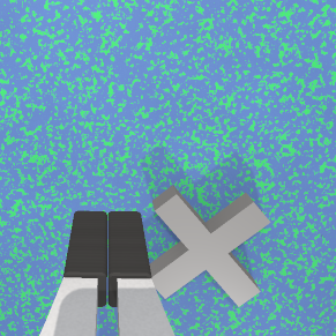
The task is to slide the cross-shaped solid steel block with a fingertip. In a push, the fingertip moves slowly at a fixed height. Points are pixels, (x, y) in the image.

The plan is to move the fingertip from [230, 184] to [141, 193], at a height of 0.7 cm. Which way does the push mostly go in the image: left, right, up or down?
left

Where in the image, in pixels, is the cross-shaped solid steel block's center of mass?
[205, 245]

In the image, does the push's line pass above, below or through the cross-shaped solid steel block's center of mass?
Above it

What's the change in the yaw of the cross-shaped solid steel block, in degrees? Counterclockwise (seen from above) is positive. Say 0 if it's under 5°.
13
